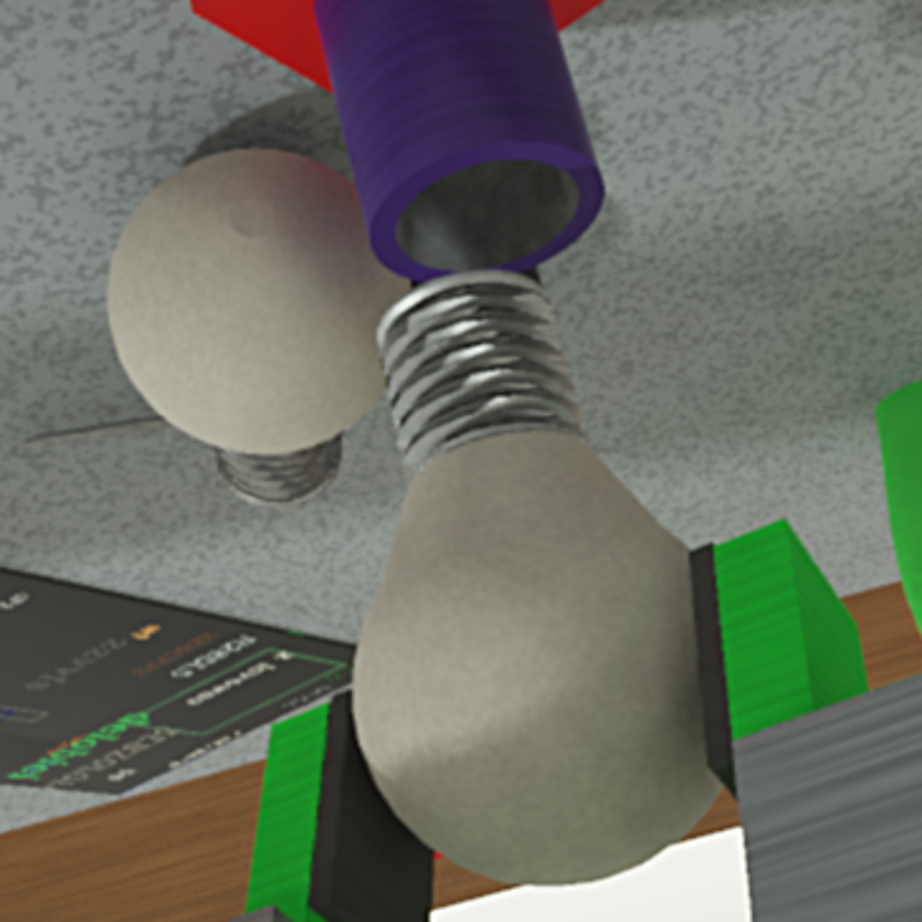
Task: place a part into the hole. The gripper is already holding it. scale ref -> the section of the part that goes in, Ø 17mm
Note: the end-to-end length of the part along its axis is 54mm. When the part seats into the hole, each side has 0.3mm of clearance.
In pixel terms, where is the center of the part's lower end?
(462, 317)

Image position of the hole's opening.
(488, 217)

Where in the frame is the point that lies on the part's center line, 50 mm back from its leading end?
(584, 832)

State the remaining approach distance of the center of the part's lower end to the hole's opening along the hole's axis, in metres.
0.009 m

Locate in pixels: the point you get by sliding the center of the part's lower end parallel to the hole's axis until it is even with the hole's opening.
(441, 234)

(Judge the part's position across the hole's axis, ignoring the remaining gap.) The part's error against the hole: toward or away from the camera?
Away

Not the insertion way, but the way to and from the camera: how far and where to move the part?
1 mm closer to the camera

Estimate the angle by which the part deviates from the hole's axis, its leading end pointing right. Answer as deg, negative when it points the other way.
+1

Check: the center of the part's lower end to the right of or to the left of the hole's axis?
Left

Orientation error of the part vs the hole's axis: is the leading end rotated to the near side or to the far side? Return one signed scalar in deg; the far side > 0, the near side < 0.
+1
